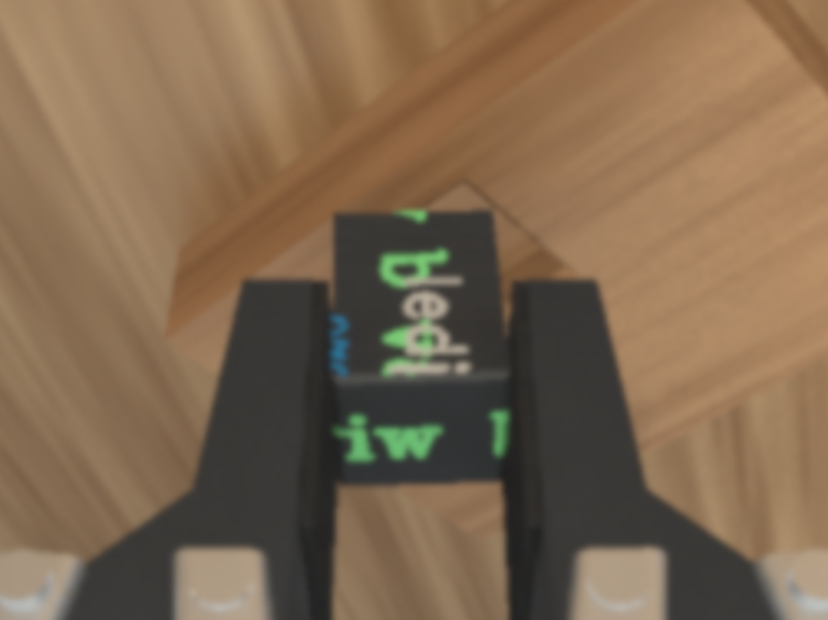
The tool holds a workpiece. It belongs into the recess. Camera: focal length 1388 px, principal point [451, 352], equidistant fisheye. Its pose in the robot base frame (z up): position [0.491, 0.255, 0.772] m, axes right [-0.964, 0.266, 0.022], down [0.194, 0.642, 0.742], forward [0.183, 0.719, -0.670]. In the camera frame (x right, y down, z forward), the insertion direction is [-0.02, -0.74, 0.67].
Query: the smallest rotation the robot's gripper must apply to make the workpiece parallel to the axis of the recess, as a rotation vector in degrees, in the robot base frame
[-1, 2, 0]
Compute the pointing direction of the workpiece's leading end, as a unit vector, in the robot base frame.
[0.03, 0.01, -1.00]
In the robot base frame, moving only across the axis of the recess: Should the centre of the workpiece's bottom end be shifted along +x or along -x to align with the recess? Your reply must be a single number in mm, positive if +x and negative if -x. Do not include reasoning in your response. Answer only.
-2.9
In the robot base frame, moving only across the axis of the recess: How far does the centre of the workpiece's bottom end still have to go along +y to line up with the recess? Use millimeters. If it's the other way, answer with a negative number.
7.1
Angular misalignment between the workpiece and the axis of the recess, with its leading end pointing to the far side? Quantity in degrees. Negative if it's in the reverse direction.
1.2
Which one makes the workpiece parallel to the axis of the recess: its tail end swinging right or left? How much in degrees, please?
left, 1.6°
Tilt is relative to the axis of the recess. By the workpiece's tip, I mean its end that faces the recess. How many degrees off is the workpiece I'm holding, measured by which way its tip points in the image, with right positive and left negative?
-1.6°
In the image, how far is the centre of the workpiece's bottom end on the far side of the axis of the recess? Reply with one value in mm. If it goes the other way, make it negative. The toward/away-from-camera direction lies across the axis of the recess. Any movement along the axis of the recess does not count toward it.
-6.1
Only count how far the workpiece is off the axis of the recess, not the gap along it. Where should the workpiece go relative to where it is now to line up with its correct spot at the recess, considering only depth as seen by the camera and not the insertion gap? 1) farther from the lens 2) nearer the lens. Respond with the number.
1
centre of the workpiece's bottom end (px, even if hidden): [413, 266]
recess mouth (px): [456, 271]
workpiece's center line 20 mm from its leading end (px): [420, 410]
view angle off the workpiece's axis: 43.1°
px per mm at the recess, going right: 9.1
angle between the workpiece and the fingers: 2.2°
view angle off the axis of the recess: 44.6°
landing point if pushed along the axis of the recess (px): [413, 231]
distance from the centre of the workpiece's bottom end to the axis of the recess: 7.7 mm
